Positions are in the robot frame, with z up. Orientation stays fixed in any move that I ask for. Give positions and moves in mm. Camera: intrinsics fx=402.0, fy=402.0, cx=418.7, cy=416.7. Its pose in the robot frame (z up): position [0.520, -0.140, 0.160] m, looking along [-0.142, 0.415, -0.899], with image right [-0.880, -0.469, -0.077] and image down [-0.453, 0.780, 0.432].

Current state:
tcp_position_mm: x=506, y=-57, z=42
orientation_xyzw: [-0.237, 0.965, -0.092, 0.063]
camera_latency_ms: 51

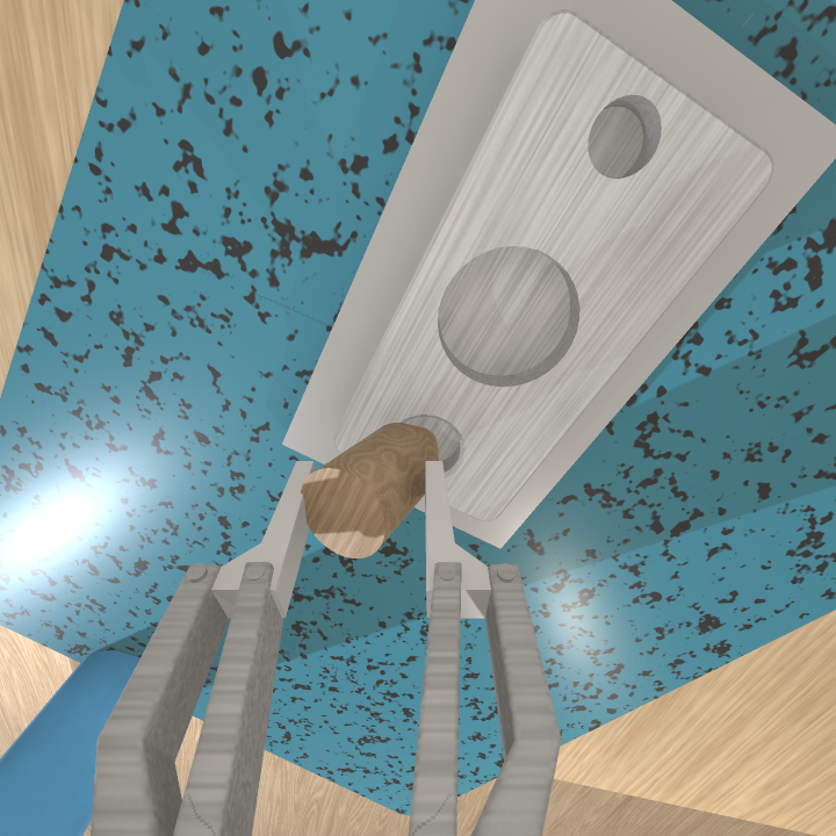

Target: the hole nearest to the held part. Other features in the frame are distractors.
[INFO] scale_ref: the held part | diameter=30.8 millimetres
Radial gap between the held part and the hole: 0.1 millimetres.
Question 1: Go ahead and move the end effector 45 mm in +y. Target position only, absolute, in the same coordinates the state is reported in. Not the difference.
x=506, y=-12, z=42

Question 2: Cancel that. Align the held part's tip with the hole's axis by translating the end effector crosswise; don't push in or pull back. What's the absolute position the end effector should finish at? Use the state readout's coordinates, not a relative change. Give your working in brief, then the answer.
Now at x=506, y=-57, z=42
Move by x=-4, y=4, z=0
x: 506 - 4 = 502
y: -57 + 4 = -53
z: 42 + 0 = 42
Answer: x=502, y=-53, z=42
